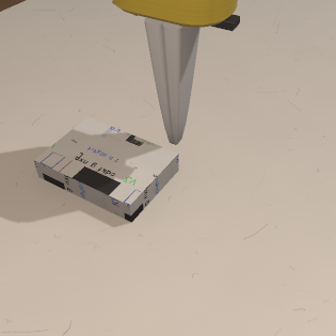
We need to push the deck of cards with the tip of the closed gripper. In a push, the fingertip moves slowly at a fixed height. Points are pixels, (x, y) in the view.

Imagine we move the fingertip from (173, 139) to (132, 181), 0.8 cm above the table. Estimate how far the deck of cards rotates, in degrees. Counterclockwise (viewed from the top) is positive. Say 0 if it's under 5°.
-34
